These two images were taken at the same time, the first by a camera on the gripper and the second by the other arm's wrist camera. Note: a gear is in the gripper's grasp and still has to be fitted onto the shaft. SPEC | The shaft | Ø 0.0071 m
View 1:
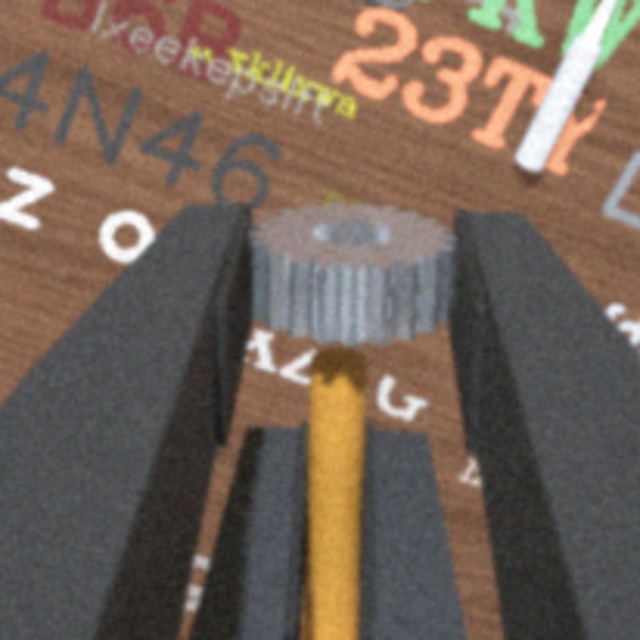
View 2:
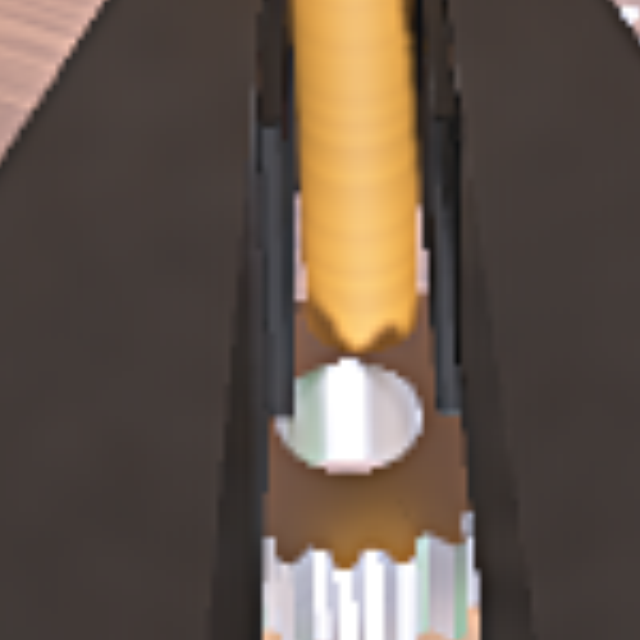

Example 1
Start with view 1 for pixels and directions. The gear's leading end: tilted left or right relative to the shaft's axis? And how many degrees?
0°
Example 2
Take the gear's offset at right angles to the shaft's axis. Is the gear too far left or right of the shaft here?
right
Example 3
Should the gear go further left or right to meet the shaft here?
left
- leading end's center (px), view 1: (349, 305)
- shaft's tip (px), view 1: (339, 359)
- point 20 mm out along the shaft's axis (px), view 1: (344, 204)
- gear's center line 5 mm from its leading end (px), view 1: (350, 266)
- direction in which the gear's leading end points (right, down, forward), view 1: [-0.03, 0.94, 0.33]
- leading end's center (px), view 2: (349, 416)
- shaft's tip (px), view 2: (362, 311)
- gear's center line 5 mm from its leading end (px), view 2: (351, 468)
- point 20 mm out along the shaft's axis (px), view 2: (368, 522)
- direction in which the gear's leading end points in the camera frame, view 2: [-0.03, -0.78, -0.63]
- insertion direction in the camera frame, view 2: [-0.03, -0.78, -0.63]
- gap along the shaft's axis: 8 mm
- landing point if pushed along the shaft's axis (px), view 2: (346, 329)
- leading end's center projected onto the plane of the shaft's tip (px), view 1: (347, 365)
